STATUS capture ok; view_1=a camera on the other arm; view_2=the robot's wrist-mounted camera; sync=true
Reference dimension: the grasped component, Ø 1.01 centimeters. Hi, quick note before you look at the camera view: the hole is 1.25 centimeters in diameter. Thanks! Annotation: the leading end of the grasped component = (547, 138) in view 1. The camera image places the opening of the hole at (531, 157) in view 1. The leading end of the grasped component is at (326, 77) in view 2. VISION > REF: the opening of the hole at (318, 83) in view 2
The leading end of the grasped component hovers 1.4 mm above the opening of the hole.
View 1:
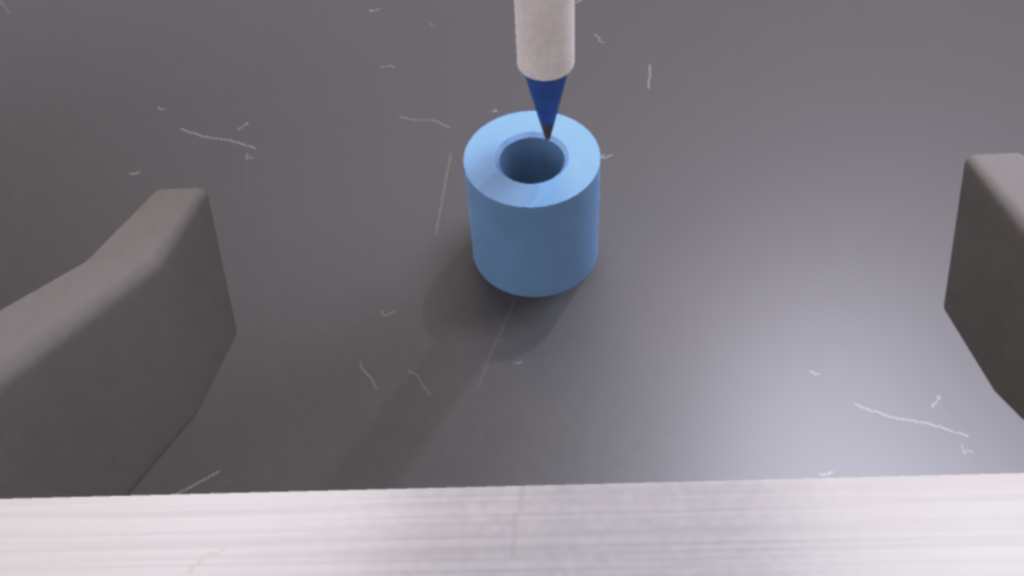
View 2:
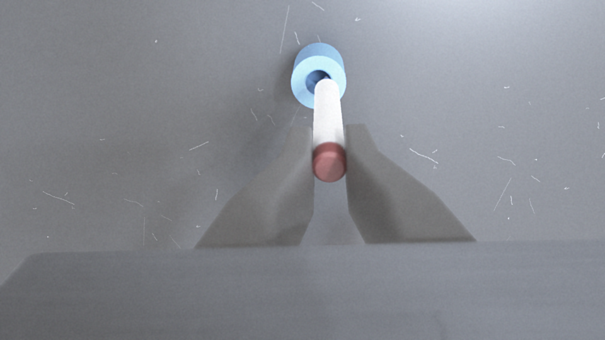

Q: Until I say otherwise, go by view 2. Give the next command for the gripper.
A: Shift the grasped component 0.0036 m left and 0.0031 m farther from the camera. Then slide it straight in.
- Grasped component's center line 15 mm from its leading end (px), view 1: (546, 76)
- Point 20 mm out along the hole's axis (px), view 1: (528, 74)
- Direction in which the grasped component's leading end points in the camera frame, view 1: [0.04, 0.63, 0.78]
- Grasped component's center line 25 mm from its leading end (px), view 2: (326, 95)
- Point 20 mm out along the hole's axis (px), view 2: (318, 97)
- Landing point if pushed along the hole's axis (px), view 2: (326, 76)
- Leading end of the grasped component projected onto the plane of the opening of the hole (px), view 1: (547, 143)
